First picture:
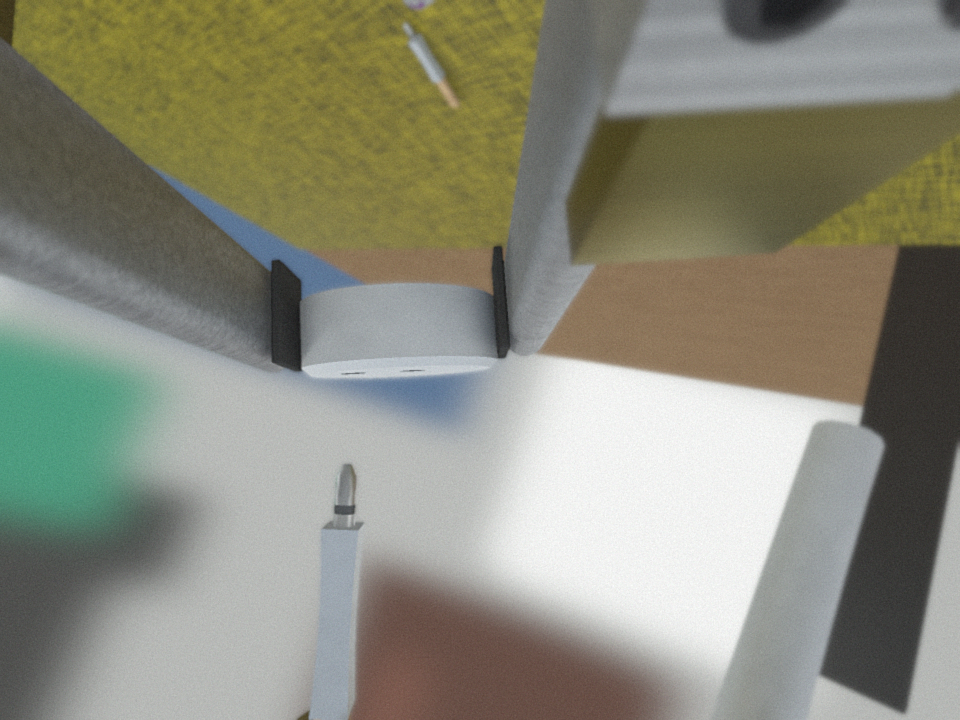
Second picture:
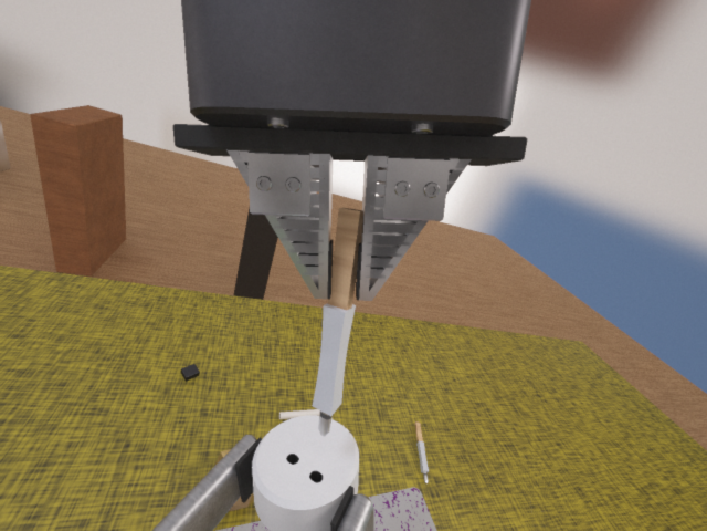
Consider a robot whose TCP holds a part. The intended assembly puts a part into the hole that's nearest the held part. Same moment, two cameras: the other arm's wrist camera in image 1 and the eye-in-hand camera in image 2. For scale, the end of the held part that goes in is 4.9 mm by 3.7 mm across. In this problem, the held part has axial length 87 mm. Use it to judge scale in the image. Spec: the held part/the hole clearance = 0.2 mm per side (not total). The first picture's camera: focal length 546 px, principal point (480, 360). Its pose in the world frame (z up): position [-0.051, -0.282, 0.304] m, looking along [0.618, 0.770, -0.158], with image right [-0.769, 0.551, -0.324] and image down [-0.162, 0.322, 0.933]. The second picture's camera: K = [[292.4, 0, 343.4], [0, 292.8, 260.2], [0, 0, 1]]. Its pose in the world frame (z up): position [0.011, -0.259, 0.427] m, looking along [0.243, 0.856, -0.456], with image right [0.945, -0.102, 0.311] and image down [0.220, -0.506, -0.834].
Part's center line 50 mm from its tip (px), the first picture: (334, 688)
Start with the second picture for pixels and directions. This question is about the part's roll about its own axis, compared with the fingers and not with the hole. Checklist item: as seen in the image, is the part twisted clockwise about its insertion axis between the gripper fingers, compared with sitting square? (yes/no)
Yes
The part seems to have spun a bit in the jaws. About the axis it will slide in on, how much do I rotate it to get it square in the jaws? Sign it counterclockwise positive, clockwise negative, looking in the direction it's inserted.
28°
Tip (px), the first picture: (347, 463)
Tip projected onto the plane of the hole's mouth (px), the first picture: (344, 374)
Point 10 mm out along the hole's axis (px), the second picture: (316, 456)
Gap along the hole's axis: 20.6 mm
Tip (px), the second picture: (323, 434)
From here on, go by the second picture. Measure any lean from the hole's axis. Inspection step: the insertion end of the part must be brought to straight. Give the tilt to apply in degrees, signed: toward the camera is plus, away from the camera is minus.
2°
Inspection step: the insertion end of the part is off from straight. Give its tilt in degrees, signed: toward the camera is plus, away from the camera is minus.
-2°
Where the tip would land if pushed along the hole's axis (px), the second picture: (323, 476)
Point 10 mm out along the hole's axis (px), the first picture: (355, 417)
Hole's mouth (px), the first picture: (353, 373)
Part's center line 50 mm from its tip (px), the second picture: (338, 317)
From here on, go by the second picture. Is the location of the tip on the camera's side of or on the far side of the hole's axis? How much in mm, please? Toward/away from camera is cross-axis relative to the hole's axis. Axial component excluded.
Camera's side, 0.2 mm
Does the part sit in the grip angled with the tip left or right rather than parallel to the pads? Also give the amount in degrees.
Left, 5 degrees
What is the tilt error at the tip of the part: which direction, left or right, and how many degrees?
Left, 6°
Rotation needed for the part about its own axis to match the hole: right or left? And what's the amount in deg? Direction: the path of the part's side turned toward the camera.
Left, 8 degrees
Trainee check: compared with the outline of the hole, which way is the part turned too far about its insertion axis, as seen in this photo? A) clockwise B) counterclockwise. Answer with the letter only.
B
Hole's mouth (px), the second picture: (316, 476)
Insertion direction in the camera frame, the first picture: [-0.06, -1.00, 0.07]
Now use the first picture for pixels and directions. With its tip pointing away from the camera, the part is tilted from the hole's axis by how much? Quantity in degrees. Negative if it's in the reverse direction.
-3
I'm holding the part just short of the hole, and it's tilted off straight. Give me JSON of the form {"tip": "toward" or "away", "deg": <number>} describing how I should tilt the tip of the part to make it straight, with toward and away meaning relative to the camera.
{"tip": "away", "deg": 3}
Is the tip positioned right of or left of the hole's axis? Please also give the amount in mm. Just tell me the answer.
Left, 2.1 mm
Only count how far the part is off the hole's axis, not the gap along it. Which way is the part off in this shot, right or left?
It's off to the left.
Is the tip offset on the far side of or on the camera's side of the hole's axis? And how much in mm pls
Far side, 1.8 mm
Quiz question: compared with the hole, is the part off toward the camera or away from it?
Away from it
